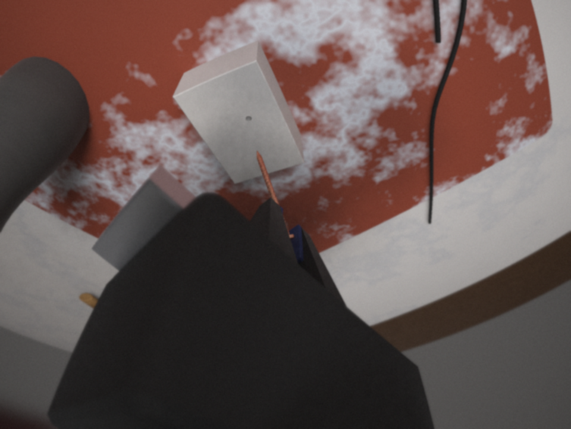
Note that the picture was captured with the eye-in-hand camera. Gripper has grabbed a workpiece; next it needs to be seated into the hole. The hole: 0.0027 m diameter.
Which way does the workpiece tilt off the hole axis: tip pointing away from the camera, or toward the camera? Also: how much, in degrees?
Toward, 16.6 deg

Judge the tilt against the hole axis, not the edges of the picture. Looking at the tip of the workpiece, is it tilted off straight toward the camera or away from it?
Toward

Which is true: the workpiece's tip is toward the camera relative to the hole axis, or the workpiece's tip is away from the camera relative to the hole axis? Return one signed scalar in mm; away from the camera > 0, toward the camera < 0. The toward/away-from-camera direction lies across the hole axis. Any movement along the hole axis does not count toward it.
0.8

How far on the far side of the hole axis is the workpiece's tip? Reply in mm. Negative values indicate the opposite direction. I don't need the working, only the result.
0.8

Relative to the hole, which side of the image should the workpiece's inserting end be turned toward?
Right

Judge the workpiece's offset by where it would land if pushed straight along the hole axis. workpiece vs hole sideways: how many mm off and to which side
4.2 mm, right

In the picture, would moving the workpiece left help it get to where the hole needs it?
Yes
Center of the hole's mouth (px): (248, 118)
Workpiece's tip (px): (256, 150)
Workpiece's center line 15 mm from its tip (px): (268, 184)
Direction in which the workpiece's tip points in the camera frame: [-0.33, -0.90, 0.30]
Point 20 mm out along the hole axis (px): (246, 147)
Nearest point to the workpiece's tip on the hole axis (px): (246, 148)
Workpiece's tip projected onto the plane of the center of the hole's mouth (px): (258, 120)
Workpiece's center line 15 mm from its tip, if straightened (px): (256, 178)
